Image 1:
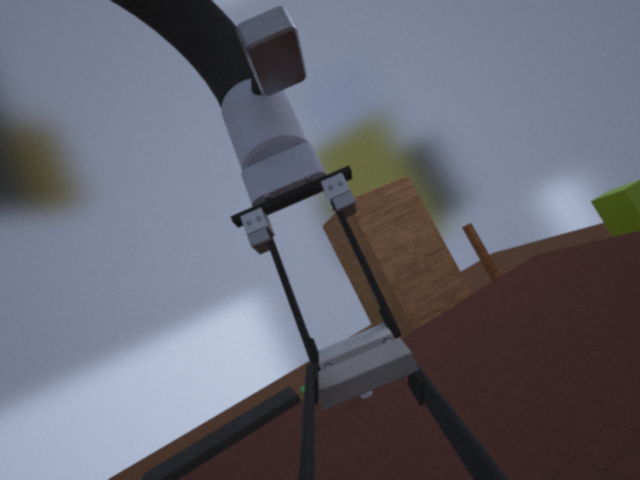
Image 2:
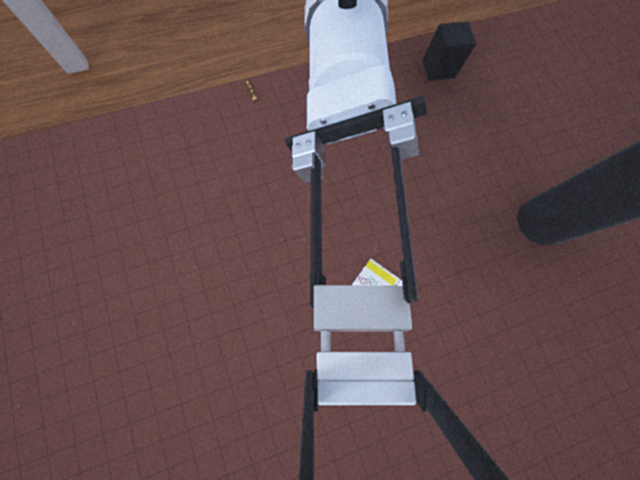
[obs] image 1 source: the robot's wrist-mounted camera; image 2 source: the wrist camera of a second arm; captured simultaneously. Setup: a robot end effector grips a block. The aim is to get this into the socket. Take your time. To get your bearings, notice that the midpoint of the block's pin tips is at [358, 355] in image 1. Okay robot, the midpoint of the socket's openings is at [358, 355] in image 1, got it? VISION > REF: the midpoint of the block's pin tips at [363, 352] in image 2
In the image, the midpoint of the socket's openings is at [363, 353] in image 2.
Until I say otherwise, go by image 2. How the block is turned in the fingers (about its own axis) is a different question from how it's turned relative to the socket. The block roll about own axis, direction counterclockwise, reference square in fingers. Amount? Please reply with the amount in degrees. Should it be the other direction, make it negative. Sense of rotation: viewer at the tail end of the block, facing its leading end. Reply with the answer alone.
+24
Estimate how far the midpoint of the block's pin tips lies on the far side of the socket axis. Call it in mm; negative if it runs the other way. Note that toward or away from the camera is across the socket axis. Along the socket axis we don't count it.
0.0
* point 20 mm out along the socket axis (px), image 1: [363, 369]
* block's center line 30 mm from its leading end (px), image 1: [365, 377]
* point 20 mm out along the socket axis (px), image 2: [360, 314]
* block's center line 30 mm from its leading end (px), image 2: [360, 296]
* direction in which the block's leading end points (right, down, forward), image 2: [0.00, 0.92, -0.39]
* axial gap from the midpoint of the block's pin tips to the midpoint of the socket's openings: 0.2 mm
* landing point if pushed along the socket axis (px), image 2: [363, 353]
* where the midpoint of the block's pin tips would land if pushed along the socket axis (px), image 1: [358, 355]
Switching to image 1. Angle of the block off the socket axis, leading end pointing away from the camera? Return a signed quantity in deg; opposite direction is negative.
0
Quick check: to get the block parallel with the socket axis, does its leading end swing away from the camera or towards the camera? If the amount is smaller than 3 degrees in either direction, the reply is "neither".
neither
